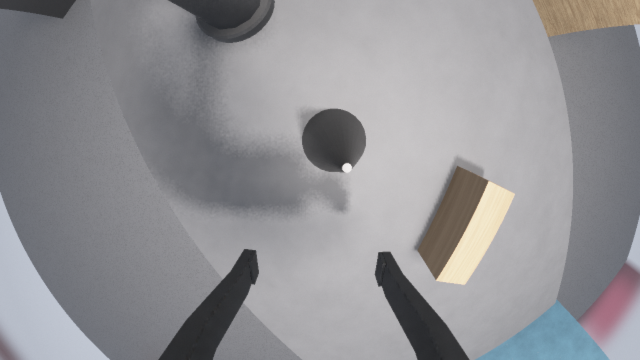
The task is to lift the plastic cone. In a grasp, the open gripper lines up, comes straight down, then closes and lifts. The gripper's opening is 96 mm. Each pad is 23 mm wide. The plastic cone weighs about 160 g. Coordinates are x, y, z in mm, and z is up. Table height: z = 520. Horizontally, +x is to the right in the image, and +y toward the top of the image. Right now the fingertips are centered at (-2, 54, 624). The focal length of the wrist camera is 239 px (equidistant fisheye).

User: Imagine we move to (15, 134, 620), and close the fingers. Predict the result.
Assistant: It's held firmly, and lifts cleanly.
